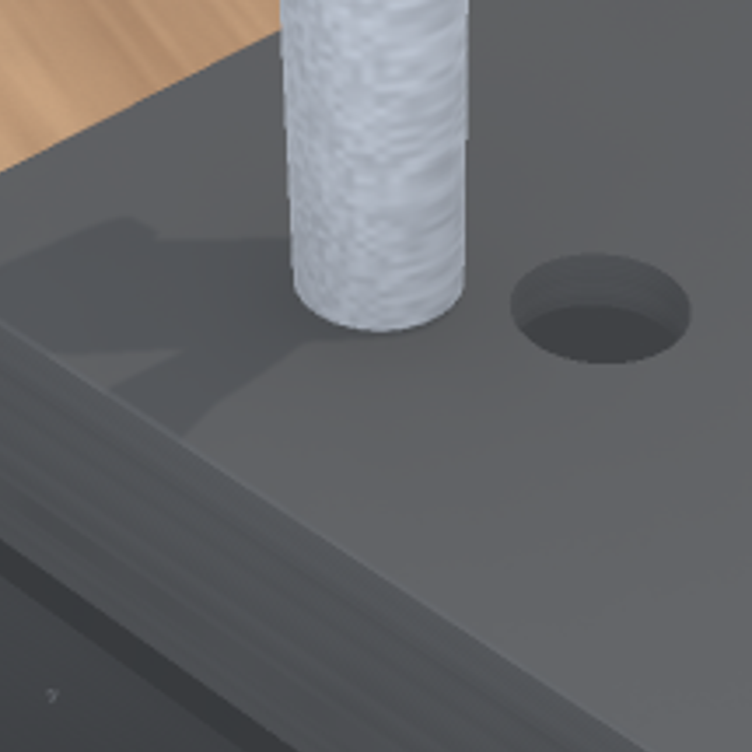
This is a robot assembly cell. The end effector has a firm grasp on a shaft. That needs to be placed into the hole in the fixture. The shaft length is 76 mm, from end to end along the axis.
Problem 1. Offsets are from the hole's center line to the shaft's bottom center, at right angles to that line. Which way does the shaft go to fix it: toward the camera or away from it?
Toward the camera, 2 mm.
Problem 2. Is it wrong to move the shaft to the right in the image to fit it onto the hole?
No
